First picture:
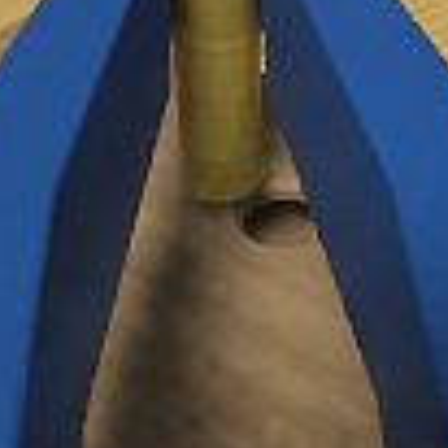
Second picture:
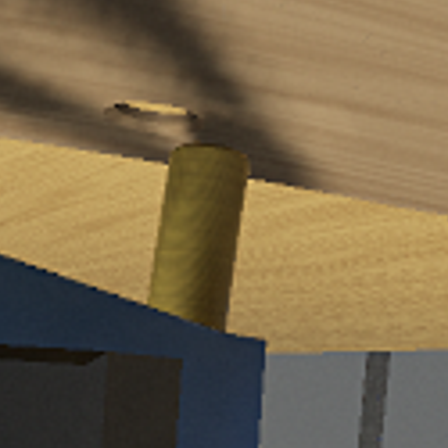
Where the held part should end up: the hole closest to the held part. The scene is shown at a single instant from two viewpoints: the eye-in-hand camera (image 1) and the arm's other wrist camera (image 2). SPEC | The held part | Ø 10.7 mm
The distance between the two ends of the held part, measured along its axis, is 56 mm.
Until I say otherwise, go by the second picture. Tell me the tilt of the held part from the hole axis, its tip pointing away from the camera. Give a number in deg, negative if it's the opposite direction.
+1
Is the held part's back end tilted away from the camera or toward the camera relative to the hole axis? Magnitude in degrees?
toward, 1°
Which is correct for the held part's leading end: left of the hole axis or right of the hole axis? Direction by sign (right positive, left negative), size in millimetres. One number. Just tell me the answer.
+8
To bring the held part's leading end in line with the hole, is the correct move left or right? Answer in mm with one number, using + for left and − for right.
+8
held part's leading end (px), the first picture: [221, 178]
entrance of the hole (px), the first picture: [285, 212]
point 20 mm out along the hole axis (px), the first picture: [285, 91]
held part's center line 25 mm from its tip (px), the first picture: [216, 23]
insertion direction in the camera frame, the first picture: [0.00, 0.86, 0.50]
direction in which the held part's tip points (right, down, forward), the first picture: [-0.01, 0.85, 0.53]
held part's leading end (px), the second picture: [211, 153]
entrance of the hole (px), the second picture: [154, 118]
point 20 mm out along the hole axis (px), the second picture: [133, 264]
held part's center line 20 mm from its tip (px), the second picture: [188, 301]
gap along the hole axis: 4 mm
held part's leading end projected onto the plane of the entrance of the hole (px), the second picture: [215, 122]
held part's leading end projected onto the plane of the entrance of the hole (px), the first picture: [222, 203]
